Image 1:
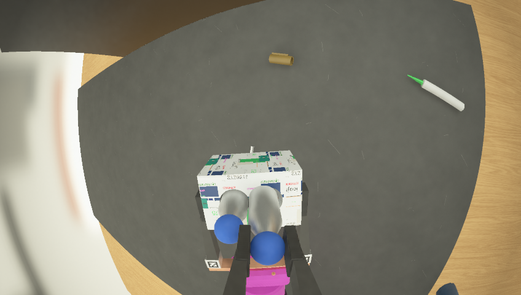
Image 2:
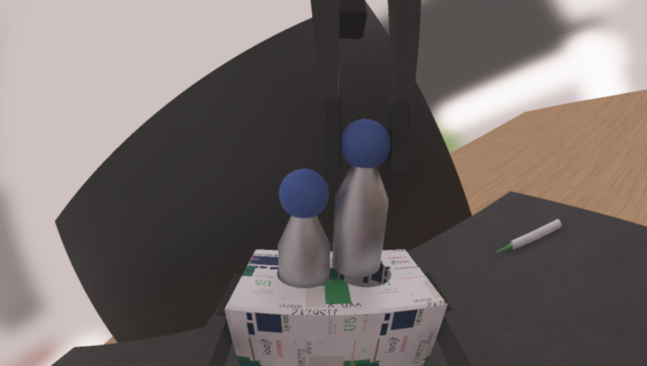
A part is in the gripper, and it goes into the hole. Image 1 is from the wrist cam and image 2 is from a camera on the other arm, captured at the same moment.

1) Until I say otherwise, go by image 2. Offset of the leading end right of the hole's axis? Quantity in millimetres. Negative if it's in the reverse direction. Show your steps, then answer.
Leading end at (355, 264), hole at (364, 272)
Gap along the axis ≈ 2.3 mm
Pushed straight in, it lands at (355, 268)
Its miss has a component of 9.4 px left
Scale that way ≈ 2.02 px/mm
Offset = 9.4 / 2.02 = 4.7 mm
Final answer: -4.7
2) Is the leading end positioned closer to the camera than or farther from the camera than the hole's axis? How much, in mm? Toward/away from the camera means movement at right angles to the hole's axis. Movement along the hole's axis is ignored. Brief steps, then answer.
Image 2: leading end at (355, 264), hole at (364, 272)
Image 1: leading end at (263, 197), hole at (267, 200)
Let g be the gap along the axis, d the offset away from image 2's camera, and s the offset to the right in image 2
s ≈ -4.7 mm
In image 2 it looks 4.0 mm out along the axis: 0.87 g + 0.5 d + 0.01 s = 4.0
In image 1 it looks -3.4 mm out along the axis: 0.48 g - 0.85 d + 0.22 s = -3.4
Solving: g = 2.3 mm, d = 4.1 mm
Final answer: farther, 4.1 mm
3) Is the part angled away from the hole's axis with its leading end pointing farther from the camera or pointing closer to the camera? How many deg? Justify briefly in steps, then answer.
If it were straight, the part would be seen about 62° from end-on
It's seen about 57° from end-on
Its rear end leans 62 - 57 = 5° closer to the camera, so its leading end points farther from the camera
Final answer: farther, 5 degrees
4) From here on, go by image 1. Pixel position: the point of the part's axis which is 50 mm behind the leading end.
(266, 238)
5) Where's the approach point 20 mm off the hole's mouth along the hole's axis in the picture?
(269, 213)
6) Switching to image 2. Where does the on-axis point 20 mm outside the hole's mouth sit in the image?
(367, 234)
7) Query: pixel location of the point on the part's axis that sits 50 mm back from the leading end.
(364, 164)
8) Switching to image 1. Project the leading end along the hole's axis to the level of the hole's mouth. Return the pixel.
(263, 196)
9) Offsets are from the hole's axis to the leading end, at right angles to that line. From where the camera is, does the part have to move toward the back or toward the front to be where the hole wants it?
back
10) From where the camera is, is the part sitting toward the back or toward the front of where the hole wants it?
front
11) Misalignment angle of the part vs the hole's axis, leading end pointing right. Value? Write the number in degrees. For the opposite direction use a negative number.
0
